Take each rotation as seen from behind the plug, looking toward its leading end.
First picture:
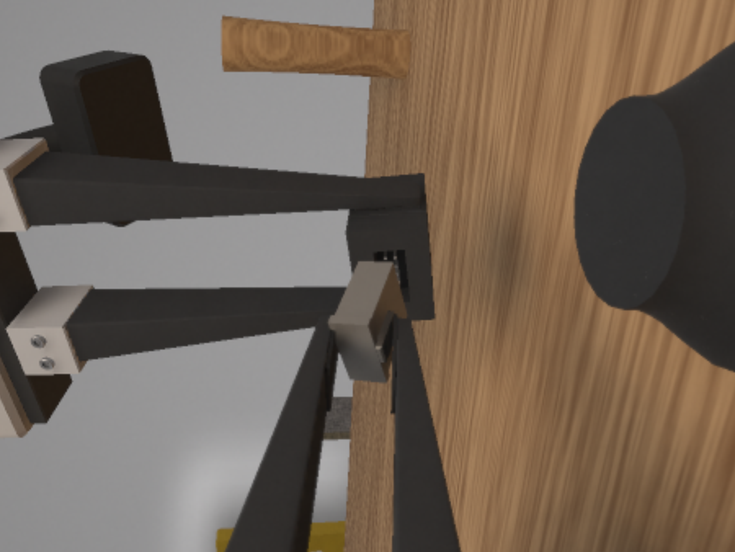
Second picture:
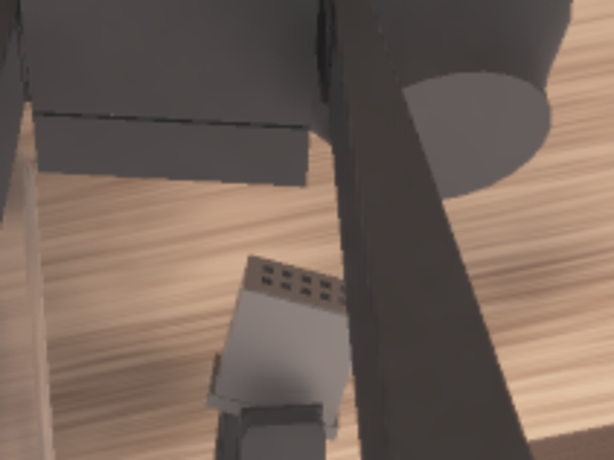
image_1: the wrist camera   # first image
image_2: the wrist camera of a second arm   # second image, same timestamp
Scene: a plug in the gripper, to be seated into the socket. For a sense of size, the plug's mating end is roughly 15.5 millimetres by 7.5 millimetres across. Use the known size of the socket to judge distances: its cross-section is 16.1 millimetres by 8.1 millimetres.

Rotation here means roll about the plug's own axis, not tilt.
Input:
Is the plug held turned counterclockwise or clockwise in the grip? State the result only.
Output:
counterclockwise
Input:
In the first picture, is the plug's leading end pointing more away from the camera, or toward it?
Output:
away
